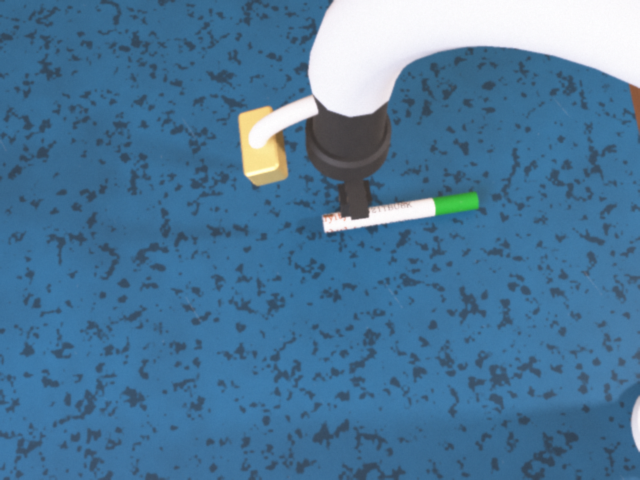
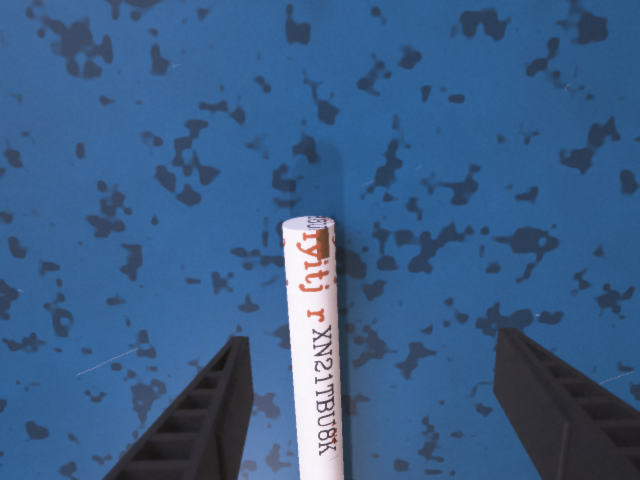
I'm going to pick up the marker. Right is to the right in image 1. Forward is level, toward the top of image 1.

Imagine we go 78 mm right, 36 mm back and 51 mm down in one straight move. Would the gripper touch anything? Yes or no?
Yes
